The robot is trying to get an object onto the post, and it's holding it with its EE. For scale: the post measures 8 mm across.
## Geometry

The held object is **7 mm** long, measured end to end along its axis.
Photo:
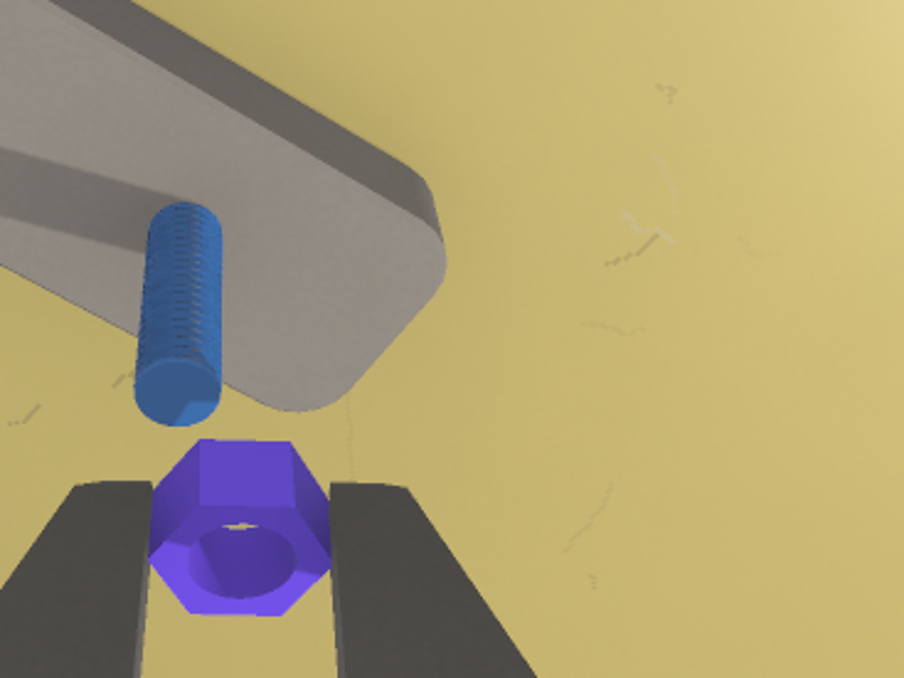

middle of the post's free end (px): (177, 394)
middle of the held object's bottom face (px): (239, 492)
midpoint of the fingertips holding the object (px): (240, 505)
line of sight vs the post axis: 41°
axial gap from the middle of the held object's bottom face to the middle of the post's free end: 9 mm
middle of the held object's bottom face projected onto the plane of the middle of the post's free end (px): (238, 418)
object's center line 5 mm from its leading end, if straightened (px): (239, 539)
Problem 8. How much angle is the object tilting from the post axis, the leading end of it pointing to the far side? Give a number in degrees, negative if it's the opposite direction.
-5
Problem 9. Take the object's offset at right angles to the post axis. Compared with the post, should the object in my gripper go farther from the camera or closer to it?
It should go closer to the camera.
